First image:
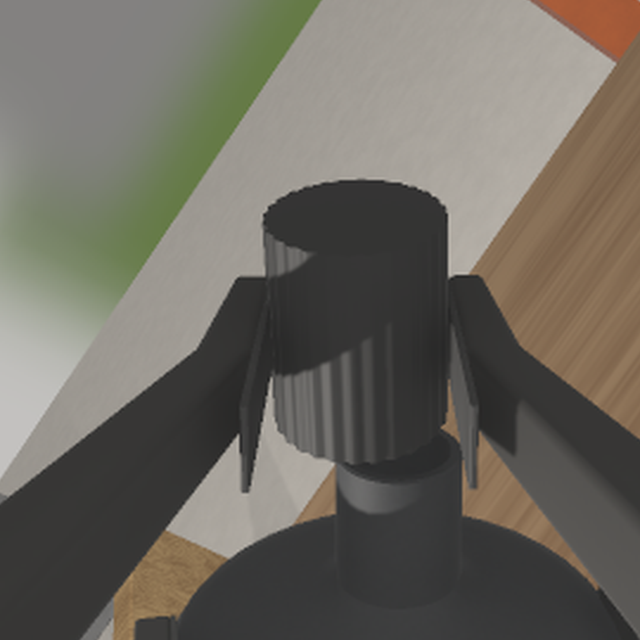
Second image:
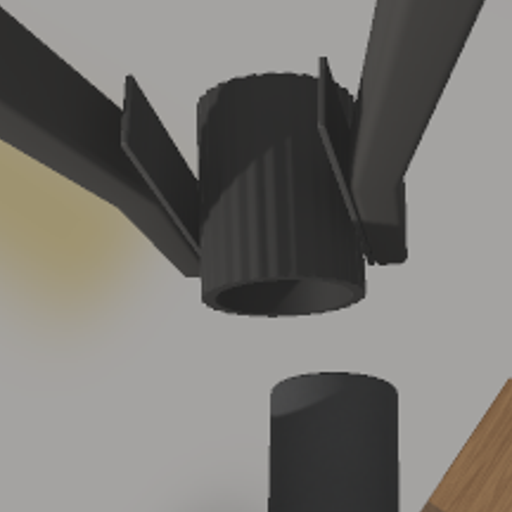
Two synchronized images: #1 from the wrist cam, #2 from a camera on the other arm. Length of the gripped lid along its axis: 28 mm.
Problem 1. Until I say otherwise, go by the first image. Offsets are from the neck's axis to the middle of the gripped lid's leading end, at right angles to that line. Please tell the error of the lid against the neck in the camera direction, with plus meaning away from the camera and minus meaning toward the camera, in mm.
-9.7 mm
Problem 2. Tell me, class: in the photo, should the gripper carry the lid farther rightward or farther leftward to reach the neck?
It should carry it farther rightward.
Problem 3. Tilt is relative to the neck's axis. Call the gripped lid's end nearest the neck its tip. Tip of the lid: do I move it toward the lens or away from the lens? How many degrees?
Toward the lens, 8°
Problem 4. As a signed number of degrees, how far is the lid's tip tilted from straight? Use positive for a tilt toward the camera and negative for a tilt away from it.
-8°
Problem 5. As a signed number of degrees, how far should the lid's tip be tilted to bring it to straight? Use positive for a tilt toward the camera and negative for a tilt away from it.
+8°
